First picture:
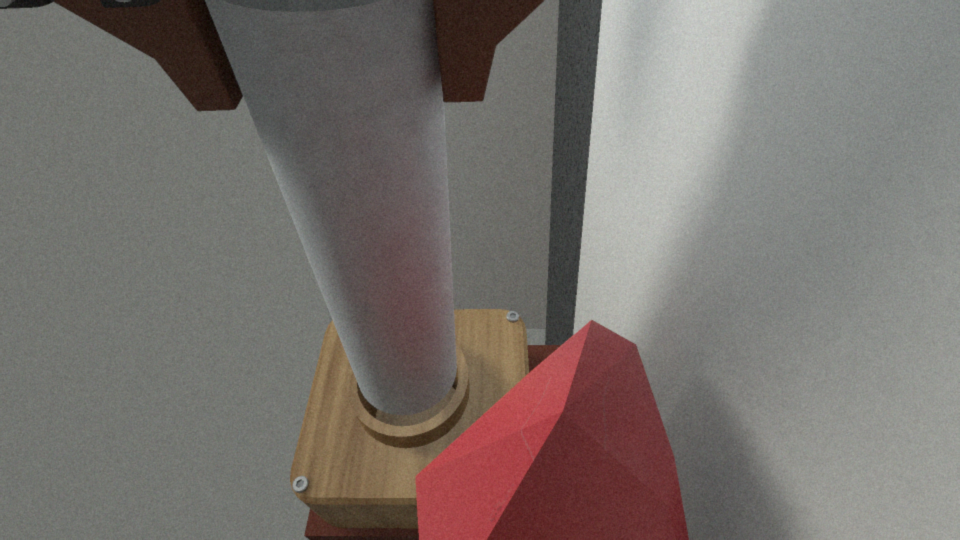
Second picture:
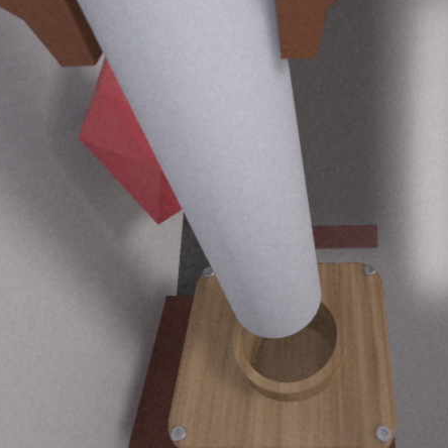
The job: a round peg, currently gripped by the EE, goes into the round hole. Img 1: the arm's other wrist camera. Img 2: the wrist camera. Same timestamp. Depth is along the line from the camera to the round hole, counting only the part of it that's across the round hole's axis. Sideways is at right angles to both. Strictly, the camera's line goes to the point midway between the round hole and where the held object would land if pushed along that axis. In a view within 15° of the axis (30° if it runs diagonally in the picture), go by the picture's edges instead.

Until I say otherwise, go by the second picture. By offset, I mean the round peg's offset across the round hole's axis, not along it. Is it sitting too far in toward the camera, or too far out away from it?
Too far out away from it
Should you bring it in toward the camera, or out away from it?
In toward the camera
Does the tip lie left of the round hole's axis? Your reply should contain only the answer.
Yes
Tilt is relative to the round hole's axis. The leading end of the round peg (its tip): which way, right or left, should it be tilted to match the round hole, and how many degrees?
Left, 2°
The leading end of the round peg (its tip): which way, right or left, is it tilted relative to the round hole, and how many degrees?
Right, 2°
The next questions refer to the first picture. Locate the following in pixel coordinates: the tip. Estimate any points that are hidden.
(408, 370)
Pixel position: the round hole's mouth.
(407, 376)
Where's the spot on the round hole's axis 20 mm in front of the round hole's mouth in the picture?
(399, 348)
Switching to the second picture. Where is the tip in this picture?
(277, 298)
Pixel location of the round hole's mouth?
(289, 333)
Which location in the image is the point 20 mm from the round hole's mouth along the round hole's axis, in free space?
(284, 310)
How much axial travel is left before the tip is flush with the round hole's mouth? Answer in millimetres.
16.5 mm
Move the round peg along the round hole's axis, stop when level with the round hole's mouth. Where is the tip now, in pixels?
(282, 318)
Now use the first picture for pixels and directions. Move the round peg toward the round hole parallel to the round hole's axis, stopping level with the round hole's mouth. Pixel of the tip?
(414, 393)
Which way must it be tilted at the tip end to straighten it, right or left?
right
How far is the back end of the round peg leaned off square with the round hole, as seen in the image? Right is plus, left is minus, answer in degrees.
2°
